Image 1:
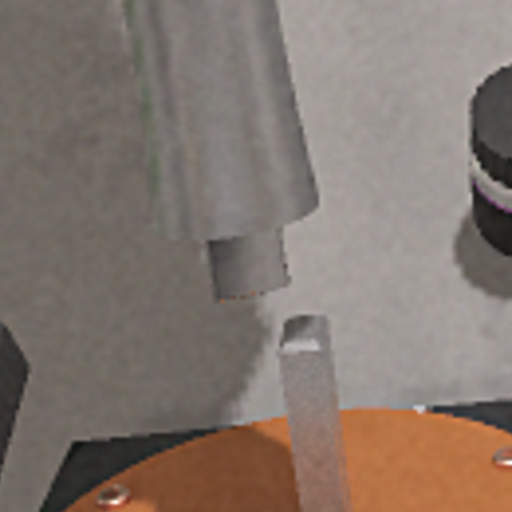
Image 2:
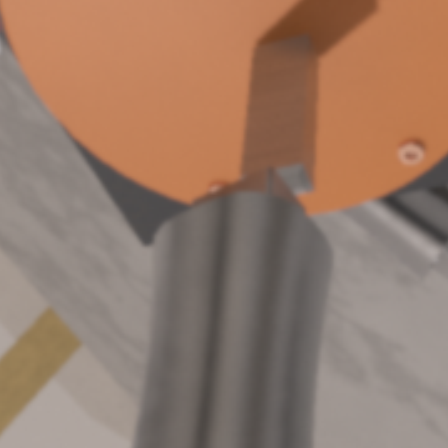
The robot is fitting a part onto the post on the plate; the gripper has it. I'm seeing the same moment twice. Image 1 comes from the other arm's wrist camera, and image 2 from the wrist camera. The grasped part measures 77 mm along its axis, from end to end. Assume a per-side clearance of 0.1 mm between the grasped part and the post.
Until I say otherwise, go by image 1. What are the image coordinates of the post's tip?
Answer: [302, 327]
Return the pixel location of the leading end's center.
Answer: [247, 276]
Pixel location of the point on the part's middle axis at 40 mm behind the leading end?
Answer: [203, 24]
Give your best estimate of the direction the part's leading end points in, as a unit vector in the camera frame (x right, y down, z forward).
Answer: [0.08, 0.94, 0.34]
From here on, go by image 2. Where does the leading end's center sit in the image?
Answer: [249, 205]
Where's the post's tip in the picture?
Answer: [276, 189]
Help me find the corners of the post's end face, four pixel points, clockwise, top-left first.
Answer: [247, 185], [297, 174], [305, 192], [256, 203]
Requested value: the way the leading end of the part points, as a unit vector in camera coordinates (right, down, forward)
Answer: [0.01, -0.82, 0.57]
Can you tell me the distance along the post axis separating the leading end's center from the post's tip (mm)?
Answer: 10.6 mm
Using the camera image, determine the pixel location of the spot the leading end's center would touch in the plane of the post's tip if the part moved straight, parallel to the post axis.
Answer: [253, 161]
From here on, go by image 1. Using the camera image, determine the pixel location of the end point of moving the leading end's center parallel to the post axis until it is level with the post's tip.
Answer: [256, 337]
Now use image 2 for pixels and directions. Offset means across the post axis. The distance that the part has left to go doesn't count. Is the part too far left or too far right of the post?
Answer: left
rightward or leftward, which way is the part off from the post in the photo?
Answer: leftward
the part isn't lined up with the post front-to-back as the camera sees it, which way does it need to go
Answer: back, away from the camera
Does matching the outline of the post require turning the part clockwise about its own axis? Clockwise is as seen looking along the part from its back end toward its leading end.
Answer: Yes
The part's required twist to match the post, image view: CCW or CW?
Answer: CW
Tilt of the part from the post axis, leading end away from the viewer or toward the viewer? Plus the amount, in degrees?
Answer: Away, 1°
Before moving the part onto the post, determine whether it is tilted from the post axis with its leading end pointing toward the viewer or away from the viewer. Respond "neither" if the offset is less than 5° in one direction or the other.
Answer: neither
